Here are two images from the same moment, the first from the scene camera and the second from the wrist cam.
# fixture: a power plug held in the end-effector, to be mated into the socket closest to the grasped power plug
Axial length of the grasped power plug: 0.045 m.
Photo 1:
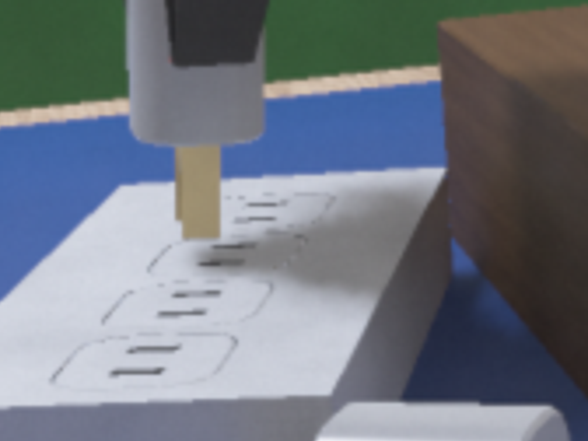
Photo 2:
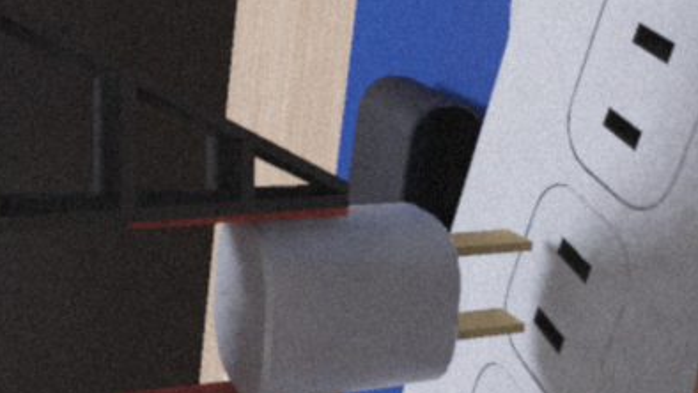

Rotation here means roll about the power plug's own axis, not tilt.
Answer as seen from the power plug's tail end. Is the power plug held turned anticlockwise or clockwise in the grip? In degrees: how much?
8.5° clockwise
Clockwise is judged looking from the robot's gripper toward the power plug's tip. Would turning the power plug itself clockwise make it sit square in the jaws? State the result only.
no
